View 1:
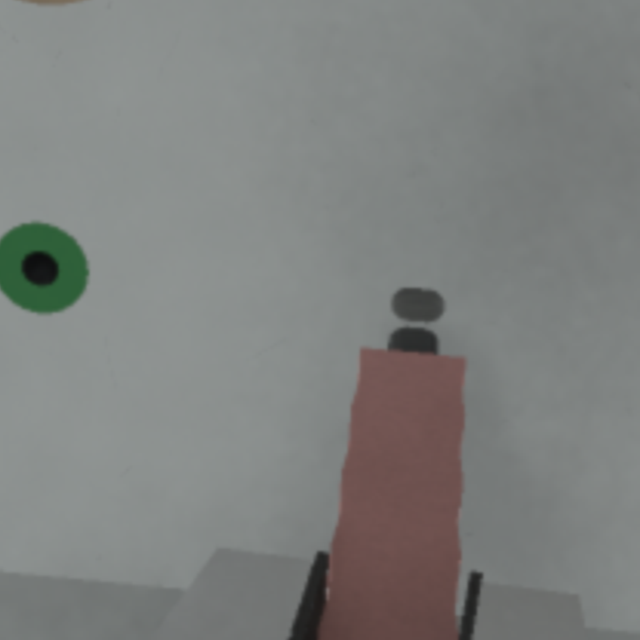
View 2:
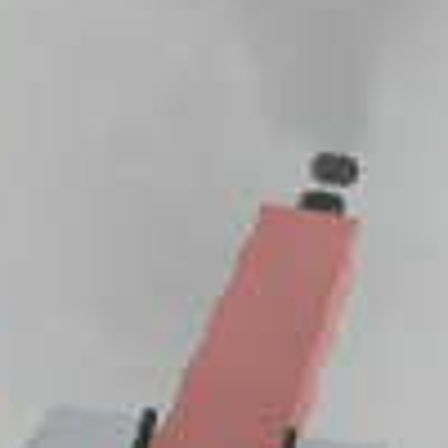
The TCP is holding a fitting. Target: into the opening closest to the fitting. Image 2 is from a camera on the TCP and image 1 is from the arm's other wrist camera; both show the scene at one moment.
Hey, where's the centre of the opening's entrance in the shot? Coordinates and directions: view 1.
x=418, y=305
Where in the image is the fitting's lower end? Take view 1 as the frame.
x=414, y=339
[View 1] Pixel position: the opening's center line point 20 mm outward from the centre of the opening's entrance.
x=410, y=385
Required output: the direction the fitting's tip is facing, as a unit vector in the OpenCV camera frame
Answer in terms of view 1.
[0.04, -0.48, 0.88]
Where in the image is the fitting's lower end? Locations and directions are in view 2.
x=323, y=202
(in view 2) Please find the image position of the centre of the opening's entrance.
x=334, y=170
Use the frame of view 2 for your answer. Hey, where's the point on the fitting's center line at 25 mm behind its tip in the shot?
x=286, y=298
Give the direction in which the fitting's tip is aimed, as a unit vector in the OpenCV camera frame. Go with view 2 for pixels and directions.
[0.18, -0.45, 0.88]
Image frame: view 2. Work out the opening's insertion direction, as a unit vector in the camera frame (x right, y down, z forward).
[0.18, -0.45, 0.88]
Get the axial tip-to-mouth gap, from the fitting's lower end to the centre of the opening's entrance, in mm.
9.4
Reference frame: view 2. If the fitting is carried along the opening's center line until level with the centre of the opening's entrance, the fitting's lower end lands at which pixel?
x=335, y=171
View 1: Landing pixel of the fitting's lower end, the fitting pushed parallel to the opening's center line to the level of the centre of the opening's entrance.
x=417, y=303
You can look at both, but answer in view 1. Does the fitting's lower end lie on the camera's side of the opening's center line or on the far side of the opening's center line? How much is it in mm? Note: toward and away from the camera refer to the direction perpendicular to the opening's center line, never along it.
0.2 mm to the camera's side
